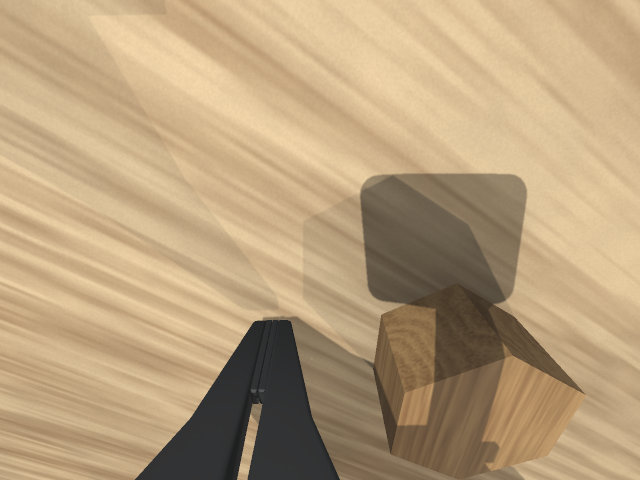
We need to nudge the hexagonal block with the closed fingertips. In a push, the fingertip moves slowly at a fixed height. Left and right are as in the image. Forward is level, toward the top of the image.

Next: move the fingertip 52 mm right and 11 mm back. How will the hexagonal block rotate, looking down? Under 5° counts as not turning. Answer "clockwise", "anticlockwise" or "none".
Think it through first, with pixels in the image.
The push goes from (273, 325) to (408, 346).
In the image, it goes mostly right.
The center of mass is at (457, 379). Projected to the push's height, it's at (444, 353).
The push's line passes through the center of mass.
Pushing right, through the center of mass, slides it with almost no turn.
Answer: none

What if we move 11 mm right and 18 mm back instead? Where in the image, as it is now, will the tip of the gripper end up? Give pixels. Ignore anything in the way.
(303, 360)

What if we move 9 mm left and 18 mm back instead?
(254, 361)

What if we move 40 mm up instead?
(249, 441)
